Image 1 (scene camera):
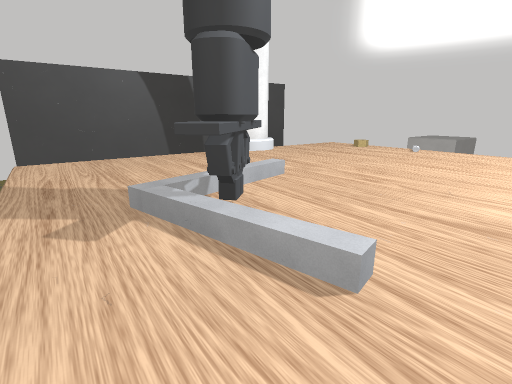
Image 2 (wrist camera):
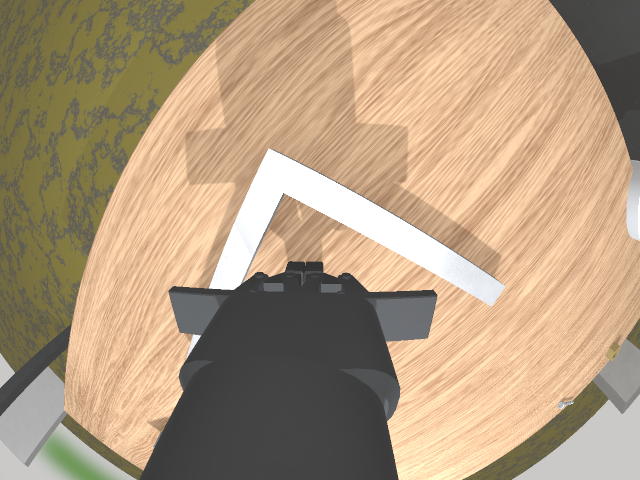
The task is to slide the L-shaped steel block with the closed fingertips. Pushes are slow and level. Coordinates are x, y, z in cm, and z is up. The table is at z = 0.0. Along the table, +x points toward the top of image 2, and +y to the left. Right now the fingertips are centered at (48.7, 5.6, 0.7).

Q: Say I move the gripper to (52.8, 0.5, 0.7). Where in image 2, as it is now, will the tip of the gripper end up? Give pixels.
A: (397, 201)

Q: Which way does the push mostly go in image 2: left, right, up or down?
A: right

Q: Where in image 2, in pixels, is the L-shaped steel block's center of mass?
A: (316, 262)

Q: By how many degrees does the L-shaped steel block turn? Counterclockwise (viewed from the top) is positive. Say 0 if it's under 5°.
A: 0
